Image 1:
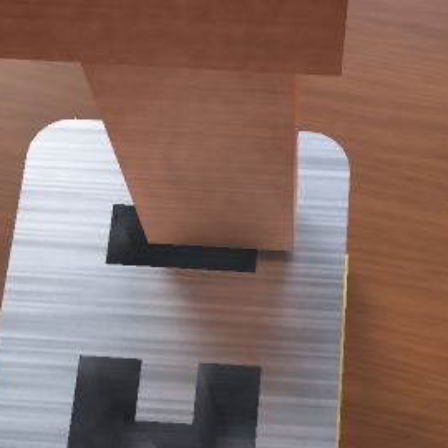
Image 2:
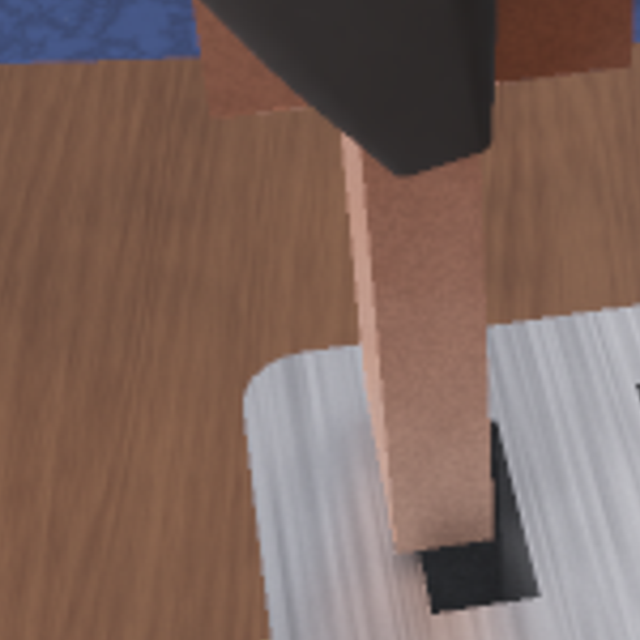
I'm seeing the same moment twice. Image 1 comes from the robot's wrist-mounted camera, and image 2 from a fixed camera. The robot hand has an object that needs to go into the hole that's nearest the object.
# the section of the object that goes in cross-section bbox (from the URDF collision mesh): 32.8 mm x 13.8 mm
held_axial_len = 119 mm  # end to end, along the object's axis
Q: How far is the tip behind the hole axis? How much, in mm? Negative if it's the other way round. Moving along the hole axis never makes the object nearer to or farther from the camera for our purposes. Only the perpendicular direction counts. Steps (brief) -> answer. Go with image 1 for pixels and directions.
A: Image 1: tip at [223, 219], hole at [183, 237]
Image 2: tip at [427, 460], hole at [465, 512]
Let g be the gap along the axis, d the offset away from image 1's camera, and s the offset to the right in image 1
s ≈ 9.8 mm
In image 1 it looks 1.7 mm out along the axis: 0.46 g + 0.89 d - 0.05 s = 1.7
In image 2 it looks 7.8 mm out along the axis: 0.66 g - 0.31 d + 0.69 s = 7.8
Solving: g = 2.2 mm, d = 1.3 mm
=> 1.3
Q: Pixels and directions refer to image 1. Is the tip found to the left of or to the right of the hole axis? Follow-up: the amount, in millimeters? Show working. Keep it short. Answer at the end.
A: Tip at [223, 219], hole at [183, 237]
Gap along the axis ≈ 2.2 mm
Pushed straight in, it lands at [224, 223]
Its miss has a component of 42.7 px to the right
Scale that way ≈ 4.36 px/mm
Offset = 42.7 / 4.36 = 9.8 mm
=> right, 9.8 mm
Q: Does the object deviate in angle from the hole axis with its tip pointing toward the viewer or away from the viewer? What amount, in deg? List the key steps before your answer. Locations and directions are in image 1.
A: If it were straight, the object would be seen about 28° from end-on
It's seen about 28° from end-on
Its top leans 28 - 28 = 0°
=> 0°
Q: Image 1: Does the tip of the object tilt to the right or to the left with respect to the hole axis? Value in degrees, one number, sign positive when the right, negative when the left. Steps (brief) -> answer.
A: Tip at [223, 219]
50 mm back along its center line: [199, 79]
If it were straight, that would be at [199, 79]
The difference has a component of 0.0 px to the left
At about 5.93 px/mm, that's 0.0 / 5.93 = 0.0 mm
Its top leans asin(0.0 / 50) = 0° that way
=> 0
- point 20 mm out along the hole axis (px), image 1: [171, 194]
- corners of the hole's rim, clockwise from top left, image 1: [113, 203], [260, 212], [255, 272], [105, 264]
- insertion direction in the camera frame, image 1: [0.01, 0.26, 0.97]
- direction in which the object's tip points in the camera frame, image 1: [0.01, 0.26, 0.97]
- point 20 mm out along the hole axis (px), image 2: [461, 415]
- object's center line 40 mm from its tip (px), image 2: [413, 254]
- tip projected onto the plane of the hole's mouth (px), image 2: [427, 470]
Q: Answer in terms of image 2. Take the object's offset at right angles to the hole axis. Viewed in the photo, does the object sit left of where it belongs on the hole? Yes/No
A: Yes
